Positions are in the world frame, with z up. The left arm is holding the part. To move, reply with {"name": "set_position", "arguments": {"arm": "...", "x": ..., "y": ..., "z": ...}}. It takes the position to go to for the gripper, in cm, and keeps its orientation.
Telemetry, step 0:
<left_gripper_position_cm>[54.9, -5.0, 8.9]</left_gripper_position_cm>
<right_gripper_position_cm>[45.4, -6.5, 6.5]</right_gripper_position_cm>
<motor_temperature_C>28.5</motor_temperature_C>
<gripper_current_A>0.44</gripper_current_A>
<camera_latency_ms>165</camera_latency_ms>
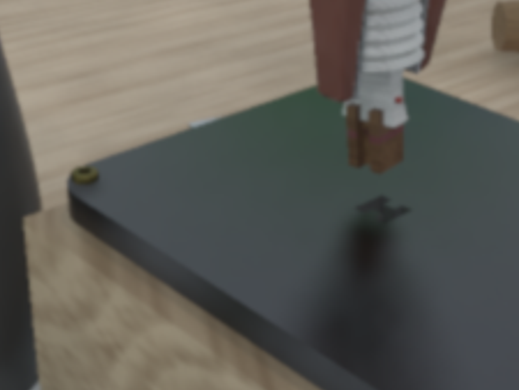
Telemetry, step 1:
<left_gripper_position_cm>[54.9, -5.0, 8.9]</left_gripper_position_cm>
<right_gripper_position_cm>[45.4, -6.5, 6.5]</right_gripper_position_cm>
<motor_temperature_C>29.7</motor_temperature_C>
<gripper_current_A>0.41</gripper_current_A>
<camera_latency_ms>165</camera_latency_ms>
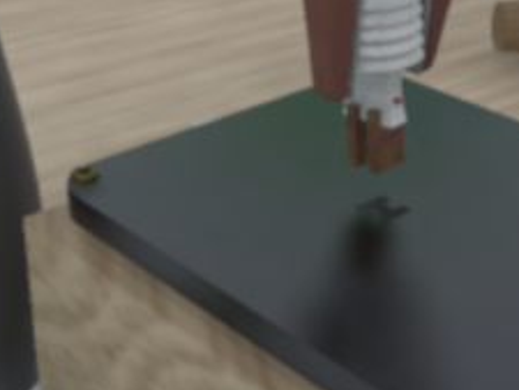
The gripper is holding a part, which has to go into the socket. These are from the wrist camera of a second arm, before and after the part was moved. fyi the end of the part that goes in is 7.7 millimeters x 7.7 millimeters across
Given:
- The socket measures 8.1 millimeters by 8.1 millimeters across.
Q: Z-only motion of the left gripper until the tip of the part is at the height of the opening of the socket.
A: {"name": "set_position", "arguments": {"arm": "left", "x": 54.9, "y": -5.0, "z": 8.2}}
